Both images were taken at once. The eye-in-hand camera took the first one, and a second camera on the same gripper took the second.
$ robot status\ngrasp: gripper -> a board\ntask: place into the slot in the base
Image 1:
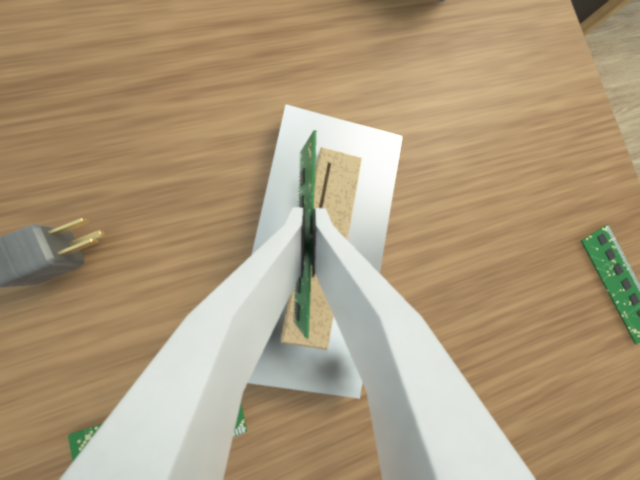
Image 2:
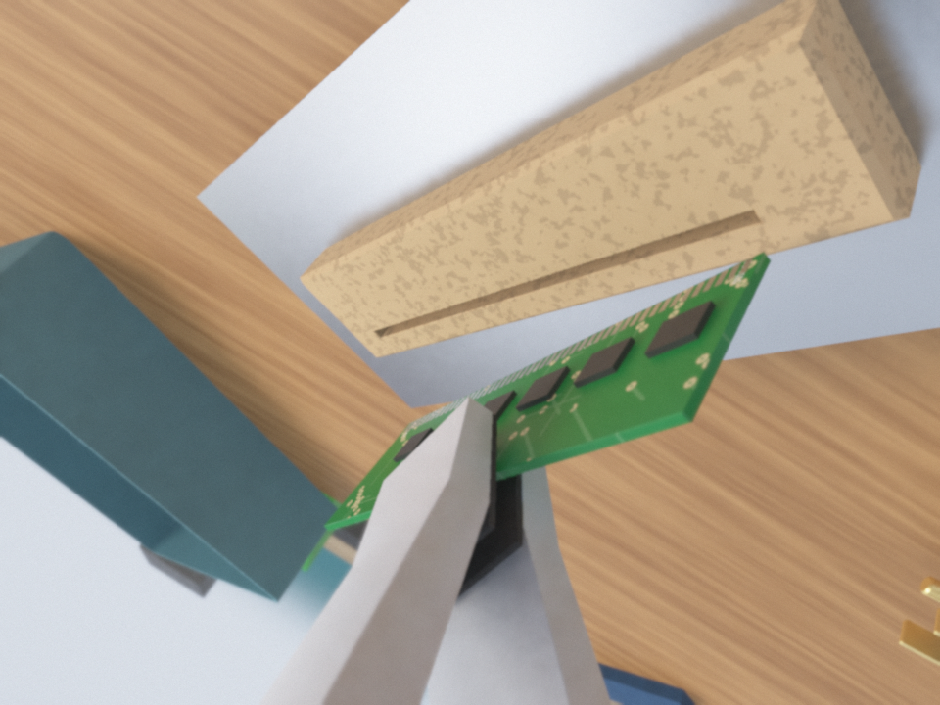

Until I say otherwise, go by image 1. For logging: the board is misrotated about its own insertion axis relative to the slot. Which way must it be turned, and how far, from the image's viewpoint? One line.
clockwise 9.9 degrees
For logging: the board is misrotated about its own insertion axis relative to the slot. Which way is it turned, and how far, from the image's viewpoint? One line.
counterclockwise 9.9 degrees
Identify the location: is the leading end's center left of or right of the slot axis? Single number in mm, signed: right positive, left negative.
-11.1
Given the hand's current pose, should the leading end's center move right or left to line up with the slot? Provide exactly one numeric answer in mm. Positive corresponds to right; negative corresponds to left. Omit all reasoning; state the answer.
11.1
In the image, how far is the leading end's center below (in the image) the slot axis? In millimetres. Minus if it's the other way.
0.6
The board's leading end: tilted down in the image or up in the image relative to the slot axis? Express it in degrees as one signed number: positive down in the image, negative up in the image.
-4.4
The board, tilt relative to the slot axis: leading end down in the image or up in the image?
Up
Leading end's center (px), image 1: (297, 235)
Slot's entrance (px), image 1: (314, 236)
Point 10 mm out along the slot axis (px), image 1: (317, 234)
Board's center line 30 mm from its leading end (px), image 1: (310, 232)
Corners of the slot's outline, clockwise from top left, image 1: (327, 165), (330, 165), (301, 314), (297, 313)
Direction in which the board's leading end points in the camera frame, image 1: [-0.28, 0.03, 0.96]
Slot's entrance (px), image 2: (515, 292)
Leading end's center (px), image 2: (539, 364)
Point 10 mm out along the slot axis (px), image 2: (490, 330)
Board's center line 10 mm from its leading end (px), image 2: (513, 400)
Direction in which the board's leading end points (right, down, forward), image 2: [0.51, -0.61, 0.60]
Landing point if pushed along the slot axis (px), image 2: (559, 329)
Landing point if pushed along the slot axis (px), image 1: (296, 237)
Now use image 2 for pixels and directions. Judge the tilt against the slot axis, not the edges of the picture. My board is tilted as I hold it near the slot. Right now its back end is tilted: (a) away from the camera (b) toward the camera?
b
